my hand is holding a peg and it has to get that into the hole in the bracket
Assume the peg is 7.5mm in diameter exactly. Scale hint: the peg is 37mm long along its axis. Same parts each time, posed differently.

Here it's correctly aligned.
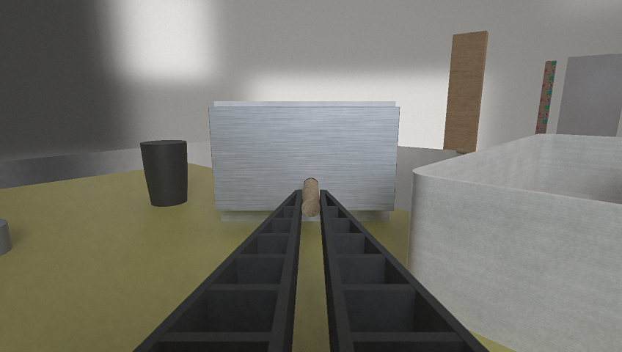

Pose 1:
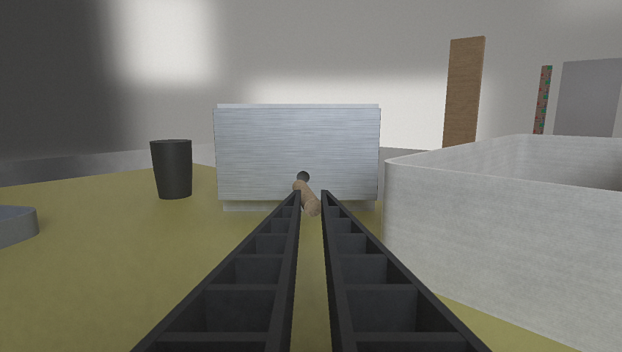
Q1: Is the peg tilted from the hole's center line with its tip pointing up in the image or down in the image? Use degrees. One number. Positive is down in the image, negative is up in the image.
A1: 0

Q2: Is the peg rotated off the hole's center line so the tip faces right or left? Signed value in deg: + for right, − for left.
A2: -10

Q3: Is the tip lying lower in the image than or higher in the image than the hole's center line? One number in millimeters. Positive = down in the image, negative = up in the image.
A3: 0

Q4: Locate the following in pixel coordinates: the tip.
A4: [299, 186]

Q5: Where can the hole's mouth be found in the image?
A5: [303, 177]

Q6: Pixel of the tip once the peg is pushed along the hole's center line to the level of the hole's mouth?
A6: [300, 177]

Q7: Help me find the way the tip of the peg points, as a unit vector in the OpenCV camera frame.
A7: [-0.18, -0.19, 0.96]

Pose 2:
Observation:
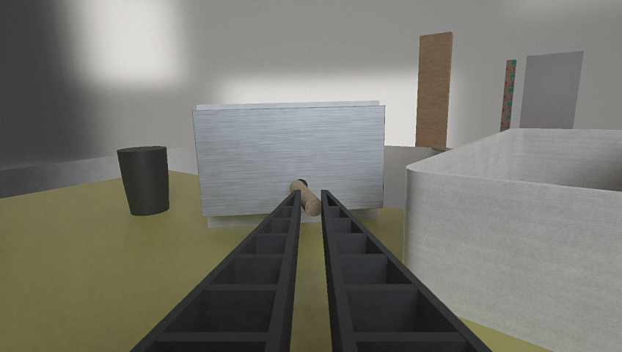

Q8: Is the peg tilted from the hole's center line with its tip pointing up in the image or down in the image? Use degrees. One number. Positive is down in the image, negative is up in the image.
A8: 1

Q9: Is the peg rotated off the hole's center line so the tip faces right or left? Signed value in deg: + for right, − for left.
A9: -8

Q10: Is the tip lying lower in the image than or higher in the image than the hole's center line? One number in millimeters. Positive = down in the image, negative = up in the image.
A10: 0

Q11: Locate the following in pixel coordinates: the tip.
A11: [296, 187]

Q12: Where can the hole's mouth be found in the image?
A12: [300, 186]

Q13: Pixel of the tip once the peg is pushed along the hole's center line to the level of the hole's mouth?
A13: [296, 186]

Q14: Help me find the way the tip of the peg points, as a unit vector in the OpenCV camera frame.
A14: [-0.23, -0.19, 0.96]

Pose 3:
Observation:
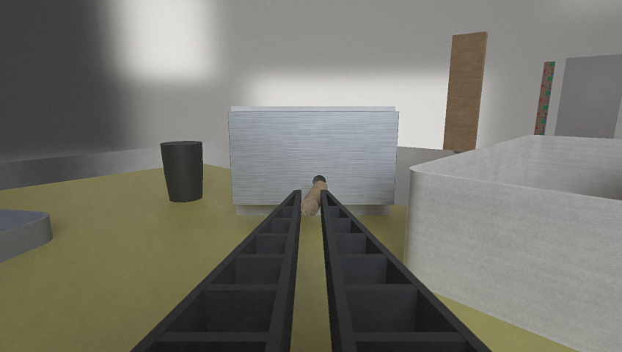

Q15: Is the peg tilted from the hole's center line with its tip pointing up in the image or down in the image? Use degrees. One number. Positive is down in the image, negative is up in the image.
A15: 2

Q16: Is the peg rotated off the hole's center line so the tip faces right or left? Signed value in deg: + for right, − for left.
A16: 8

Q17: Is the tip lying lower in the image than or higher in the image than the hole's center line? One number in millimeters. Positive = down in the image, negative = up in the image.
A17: -2

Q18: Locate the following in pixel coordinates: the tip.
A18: [320, 188]

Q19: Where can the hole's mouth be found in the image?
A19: [319, 181]

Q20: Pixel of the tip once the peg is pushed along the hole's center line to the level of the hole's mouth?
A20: [319, 179]

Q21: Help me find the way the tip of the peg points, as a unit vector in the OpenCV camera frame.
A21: [0.14, -0.17, 0.97]

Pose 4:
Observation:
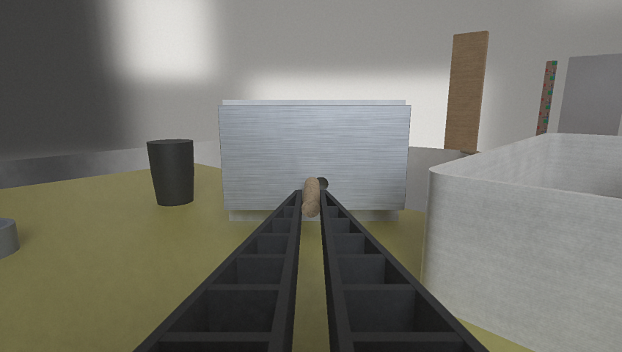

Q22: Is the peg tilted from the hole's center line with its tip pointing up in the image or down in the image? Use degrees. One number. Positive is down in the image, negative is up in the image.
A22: -2

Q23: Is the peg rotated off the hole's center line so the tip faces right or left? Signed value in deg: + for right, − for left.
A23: 1

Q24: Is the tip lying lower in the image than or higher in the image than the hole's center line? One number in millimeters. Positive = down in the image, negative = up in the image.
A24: 0

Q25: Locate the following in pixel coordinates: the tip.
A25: [312, 184]

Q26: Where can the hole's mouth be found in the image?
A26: [320, 184]

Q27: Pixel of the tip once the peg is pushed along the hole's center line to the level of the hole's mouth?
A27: [312, 183]

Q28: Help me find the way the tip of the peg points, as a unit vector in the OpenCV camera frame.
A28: [0.02, -0.24, 0.97]

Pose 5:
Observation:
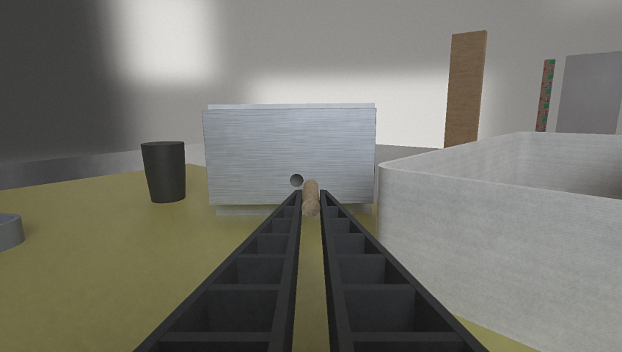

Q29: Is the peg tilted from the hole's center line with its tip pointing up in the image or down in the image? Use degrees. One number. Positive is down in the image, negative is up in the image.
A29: 1

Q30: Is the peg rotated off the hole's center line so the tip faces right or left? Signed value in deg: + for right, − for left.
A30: 0

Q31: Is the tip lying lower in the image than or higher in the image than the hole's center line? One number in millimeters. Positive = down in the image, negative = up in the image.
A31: -1

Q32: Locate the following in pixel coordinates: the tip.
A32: [310, 186]

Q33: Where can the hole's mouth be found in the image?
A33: [296, 180]

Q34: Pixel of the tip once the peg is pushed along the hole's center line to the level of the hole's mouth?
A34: [310, 179]

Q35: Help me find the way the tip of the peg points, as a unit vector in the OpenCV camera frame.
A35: [0.00, -0.20, 0.98]

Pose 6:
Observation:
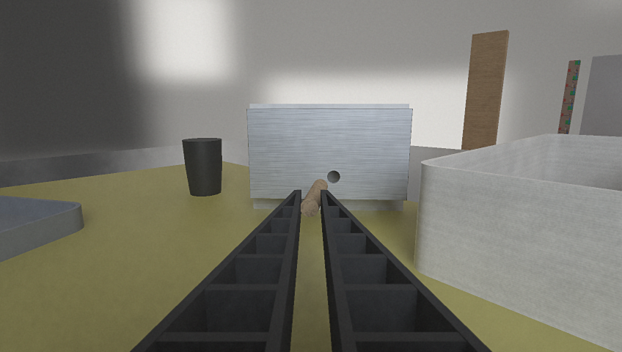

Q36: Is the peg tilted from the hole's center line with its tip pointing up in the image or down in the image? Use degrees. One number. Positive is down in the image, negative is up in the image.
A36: 0

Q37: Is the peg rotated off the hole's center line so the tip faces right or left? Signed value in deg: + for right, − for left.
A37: 6

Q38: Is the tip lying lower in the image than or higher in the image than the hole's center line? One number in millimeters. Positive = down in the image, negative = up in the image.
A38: -1

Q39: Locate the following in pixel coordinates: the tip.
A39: [320, 186]

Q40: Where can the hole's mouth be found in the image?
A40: [333, 176]

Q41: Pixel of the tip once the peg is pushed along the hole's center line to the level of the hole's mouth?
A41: [321, 175]

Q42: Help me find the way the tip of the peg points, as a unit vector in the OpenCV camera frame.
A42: [0.15, -0.21, 0.97]

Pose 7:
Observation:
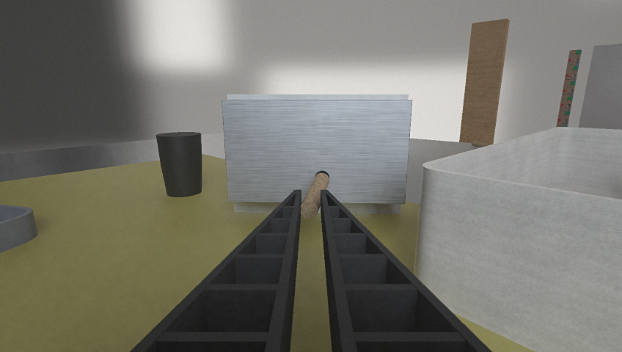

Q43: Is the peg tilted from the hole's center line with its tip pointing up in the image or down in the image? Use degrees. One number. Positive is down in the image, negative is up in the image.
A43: -5

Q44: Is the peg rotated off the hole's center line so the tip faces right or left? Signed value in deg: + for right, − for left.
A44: 8

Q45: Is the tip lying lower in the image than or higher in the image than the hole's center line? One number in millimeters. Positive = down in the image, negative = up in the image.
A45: 0

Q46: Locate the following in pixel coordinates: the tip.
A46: [322, 180]

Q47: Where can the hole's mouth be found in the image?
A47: [322, 177]

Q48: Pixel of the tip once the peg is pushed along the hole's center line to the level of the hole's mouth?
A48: [322, 177]

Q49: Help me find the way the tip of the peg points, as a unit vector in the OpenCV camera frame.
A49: [0.17, -0.31, 0.93]
